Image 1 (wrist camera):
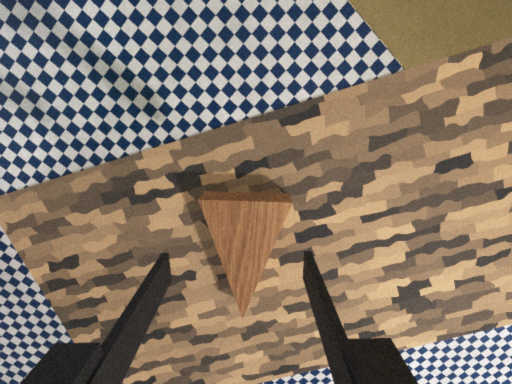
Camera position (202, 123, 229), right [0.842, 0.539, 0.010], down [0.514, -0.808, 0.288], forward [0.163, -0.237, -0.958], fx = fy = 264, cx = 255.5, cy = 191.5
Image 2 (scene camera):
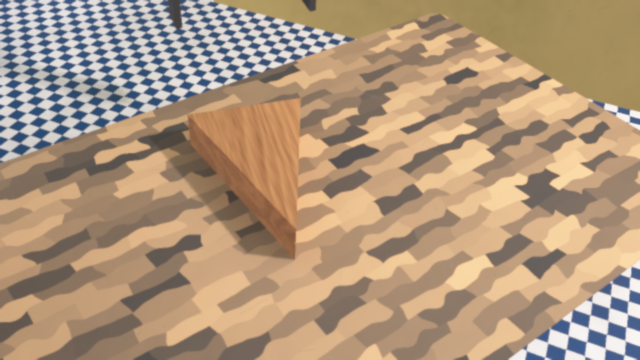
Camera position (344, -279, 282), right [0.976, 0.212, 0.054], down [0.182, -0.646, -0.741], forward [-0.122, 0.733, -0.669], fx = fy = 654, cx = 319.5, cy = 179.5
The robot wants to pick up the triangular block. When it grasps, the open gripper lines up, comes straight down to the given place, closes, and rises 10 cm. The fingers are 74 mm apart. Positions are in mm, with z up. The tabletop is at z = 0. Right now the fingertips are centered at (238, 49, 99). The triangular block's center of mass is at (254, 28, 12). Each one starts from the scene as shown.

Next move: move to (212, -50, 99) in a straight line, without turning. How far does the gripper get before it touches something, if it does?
All the way

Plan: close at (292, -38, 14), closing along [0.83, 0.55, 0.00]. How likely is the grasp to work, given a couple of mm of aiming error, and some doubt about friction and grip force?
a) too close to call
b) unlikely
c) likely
c

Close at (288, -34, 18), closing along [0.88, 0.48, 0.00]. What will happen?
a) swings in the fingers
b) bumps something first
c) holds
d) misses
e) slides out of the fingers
c

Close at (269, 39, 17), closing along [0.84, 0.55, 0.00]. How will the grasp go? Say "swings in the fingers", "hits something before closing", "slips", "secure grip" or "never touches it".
hits something before closing

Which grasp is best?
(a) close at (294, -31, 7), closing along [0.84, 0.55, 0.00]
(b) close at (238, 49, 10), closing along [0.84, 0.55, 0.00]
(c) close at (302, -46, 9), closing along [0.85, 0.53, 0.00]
(a)

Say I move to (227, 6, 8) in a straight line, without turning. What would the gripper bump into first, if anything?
The triangular block

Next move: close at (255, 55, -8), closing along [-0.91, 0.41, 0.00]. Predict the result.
A finger hits the table on the way in.

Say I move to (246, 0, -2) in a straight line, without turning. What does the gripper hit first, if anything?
The triangular block
